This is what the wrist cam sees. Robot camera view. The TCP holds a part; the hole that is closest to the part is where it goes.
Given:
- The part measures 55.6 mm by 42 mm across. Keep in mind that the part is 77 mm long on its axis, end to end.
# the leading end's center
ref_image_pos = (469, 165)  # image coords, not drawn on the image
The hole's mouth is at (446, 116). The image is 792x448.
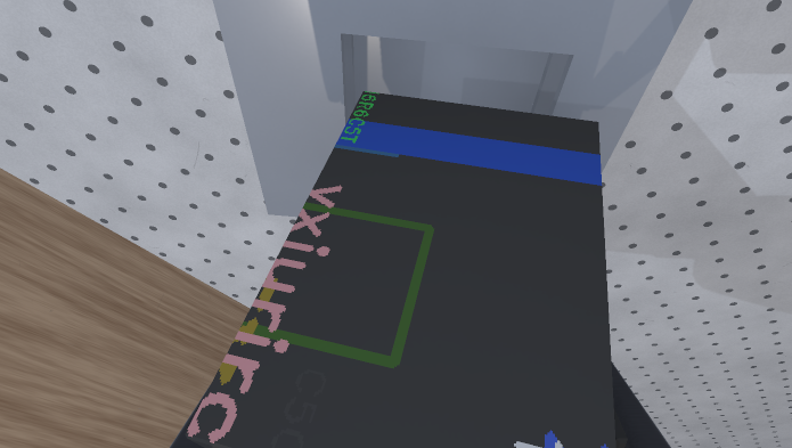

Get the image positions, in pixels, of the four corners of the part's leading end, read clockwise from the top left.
(363, 90), (598, 120), (558, 228), (378, 197)
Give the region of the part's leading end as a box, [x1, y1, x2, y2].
[363, 90, 598, 228]
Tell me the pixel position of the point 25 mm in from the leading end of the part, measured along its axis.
(453, 241)
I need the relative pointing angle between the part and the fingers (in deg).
25
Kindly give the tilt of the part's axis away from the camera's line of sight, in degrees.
47
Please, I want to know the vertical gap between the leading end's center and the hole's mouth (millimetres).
12
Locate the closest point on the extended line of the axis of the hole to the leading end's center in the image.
(447, 145)
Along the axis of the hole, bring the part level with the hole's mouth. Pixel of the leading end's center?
(468, 136)
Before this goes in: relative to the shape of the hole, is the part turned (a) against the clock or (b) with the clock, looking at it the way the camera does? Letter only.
a
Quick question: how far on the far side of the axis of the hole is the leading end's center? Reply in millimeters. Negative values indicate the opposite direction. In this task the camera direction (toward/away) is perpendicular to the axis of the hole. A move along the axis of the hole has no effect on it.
8
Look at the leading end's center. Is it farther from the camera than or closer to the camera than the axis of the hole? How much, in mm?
8 mm farther
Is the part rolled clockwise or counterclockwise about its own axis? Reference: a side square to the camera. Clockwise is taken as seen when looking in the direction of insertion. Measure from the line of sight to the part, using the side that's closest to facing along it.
Counterclockwise
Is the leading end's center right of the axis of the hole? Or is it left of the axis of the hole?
Right
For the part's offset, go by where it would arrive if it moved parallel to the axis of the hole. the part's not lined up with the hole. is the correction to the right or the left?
to the left
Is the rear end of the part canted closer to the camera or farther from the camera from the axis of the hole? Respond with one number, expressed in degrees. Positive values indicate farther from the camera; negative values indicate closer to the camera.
2
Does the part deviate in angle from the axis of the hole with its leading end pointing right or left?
Right
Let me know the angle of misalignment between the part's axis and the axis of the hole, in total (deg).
11
